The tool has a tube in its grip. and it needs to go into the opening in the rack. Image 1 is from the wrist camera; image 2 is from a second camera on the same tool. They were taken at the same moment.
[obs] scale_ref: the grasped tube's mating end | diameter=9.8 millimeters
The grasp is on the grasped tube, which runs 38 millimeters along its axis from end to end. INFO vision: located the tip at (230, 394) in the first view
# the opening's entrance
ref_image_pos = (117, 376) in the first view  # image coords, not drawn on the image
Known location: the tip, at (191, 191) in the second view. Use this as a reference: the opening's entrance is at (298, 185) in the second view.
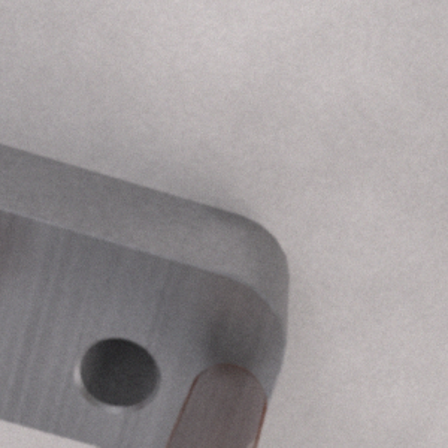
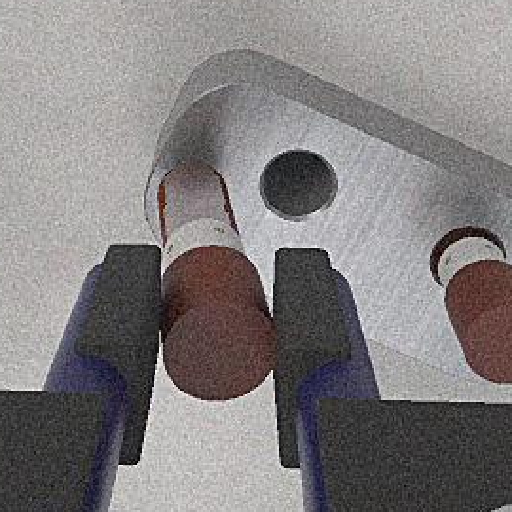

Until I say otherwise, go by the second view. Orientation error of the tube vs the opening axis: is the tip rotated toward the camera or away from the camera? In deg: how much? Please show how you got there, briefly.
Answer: If it were straight, the tube would be seen about 25° from end-on
It's seen about 25° from end-on
Its tail end leans 25 - 25 = 0°
So: 0°
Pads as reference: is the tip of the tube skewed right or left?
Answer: left
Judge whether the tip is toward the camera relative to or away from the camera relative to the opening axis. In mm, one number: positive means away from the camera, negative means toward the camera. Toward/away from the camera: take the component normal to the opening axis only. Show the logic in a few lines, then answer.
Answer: The second view: tip at (191, 191), opening at (298, 185)
The first view: tip at (230, 394), opening at (117, 376)
Let g be the gap along the axis, d the offset away from the second view's camera, and s the offset to the right in the second view
s ≈ -15.3 mm
In the second view it looks -1.4 mm out along the axis: 0.42 g + 0.9 d + 0.13 s = -1.4
In the first view it looks -2.6 mm out along the axis: 0.63 g - 0.65 d + 0.41 s = -2.6
Solving: g = 4.4 mm, d = -1.4 mm
So: -1.4
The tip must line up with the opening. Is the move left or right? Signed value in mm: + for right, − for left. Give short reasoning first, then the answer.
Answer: Tip at (191, 191), opening at (298, 185)
Gap along the axis ≈ 4.5 mm
Pushed straight in, it lands at (193, 178)
Its miss has a component of 104.6 px left
Scale that way ≈ 6.82 px/mm
Offset = 104.6 / 6.82 = 15.3 mm
So: 15.3
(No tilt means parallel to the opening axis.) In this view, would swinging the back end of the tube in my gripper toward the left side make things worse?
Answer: No
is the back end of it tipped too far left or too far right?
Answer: right
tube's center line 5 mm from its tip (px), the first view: (220, 423)
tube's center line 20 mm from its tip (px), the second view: (204, 261)
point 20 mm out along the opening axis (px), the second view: (308, 252)
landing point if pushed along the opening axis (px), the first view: (233, 371)
